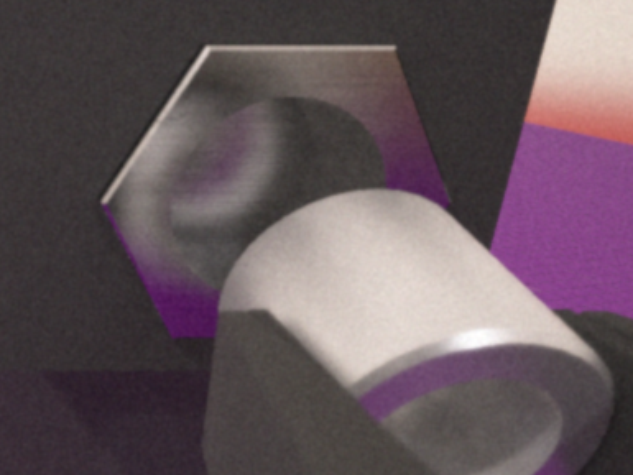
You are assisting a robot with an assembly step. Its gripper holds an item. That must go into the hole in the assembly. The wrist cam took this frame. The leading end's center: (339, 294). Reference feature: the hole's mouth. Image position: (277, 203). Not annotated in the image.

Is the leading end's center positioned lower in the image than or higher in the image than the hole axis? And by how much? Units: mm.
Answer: Lower, 4.8 mm
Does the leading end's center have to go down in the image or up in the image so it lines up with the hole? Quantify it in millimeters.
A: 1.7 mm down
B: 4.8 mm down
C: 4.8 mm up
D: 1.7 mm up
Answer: C
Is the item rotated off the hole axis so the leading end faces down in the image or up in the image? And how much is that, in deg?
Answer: Up, 13 degrees
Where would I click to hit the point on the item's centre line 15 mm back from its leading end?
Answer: (414, 398)
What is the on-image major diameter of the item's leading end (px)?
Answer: 260 px
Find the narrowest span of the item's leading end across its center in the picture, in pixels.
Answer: 175 px
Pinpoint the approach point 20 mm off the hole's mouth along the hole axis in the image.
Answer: (360, 265)
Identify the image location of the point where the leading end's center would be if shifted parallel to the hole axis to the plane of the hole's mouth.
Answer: (278, 241)
